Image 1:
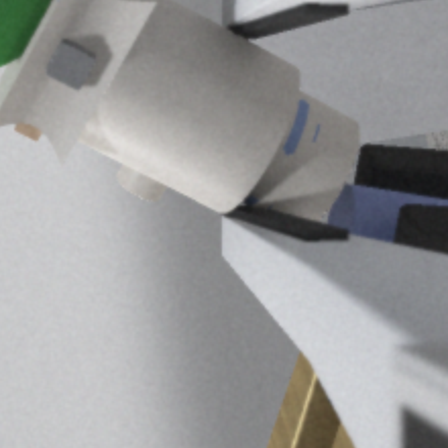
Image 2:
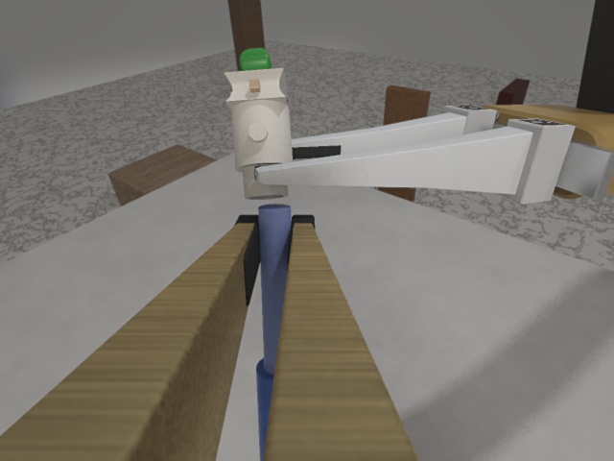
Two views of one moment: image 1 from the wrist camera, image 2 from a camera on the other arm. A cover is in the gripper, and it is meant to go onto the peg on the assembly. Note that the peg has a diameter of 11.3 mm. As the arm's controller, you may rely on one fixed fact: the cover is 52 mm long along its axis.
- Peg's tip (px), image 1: [340, 227]
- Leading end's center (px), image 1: [327, 175]
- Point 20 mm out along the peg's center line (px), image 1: [186, 204]
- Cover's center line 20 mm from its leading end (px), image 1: [190, 103]
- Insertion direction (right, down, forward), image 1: [0.96, 0.16, 0.23]
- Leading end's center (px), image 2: [266, 197]
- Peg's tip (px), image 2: [274, 207]
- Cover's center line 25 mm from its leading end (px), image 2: [261, 127]
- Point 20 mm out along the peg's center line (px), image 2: [273, 148]
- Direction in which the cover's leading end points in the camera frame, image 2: [0.07, 1.00, -0.01]
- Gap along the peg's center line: 2.4 mm
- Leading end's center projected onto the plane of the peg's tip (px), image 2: [266, 203]
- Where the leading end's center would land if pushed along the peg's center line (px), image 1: [345, 178]
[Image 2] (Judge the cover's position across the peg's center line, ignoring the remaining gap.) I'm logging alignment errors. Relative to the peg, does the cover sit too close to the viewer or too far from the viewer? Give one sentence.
It sits too far from the viewer.
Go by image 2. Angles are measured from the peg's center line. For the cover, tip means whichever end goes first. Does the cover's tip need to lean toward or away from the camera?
It needs to lean away from the camera.
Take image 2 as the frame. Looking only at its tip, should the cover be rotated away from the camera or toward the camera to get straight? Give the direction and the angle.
Away from the camera, 17.3°
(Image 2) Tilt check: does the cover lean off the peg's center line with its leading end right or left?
Right
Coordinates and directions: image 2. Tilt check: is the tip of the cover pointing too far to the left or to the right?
right
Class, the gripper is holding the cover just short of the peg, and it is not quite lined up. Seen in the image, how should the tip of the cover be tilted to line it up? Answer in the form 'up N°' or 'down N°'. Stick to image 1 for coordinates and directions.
up 17.3°
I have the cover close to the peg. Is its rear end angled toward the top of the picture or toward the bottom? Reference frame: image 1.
Top
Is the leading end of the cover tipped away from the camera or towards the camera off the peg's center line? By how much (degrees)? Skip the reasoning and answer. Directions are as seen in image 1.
2.3 degrees away
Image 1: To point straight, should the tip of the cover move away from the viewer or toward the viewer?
toward
